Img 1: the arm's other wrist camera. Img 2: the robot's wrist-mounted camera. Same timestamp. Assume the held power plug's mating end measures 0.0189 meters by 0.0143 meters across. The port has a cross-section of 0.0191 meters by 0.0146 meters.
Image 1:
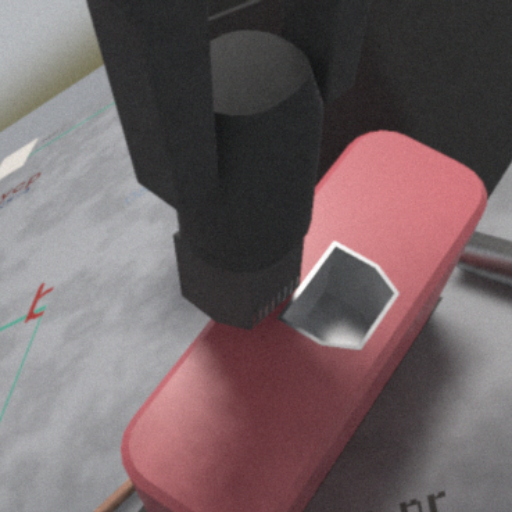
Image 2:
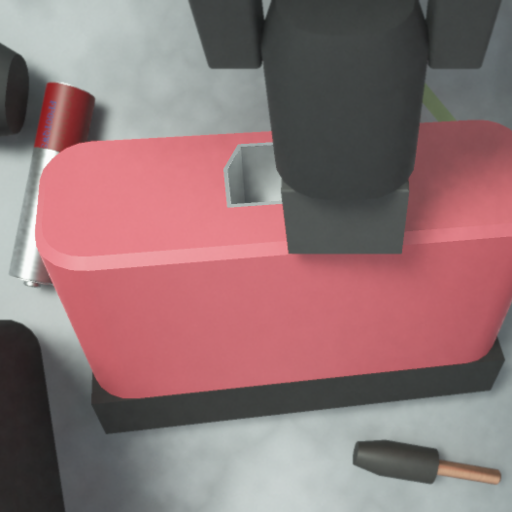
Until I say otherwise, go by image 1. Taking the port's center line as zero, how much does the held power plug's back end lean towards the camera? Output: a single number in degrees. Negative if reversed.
-6
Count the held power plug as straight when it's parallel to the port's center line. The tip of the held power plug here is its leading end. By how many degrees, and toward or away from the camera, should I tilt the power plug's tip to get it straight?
6 degrees, away from the camera.
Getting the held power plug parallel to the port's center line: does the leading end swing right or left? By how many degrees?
2 deg left
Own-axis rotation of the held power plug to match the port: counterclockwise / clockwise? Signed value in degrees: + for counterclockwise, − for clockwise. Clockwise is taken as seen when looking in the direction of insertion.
9
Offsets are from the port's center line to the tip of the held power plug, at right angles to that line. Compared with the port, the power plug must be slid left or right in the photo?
Right
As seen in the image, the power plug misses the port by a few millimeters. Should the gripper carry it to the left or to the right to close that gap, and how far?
To the right, 17.9 mm
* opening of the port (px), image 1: (342, 299)
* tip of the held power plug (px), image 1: (246, 287)
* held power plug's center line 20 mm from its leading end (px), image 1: (245, 205)
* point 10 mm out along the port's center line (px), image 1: (351, 268)
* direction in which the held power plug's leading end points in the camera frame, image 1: [0.00, 0.47, 0.88]
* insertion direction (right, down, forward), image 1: [-0.02, 0.37, 0.93]
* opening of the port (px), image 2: (280, 171)
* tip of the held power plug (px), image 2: (345, 220)
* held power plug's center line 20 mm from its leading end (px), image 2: (345, 134)
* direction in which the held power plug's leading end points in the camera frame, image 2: [0.00, 0.47, 0.88]
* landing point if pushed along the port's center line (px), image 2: (344, 230)
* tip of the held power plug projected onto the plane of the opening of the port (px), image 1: (245, 294)
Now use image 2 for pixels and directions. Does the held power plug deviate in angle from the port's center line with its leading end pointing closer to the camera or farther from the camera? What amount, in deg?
5 deg farther
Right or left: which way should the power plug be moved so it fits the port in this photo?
left
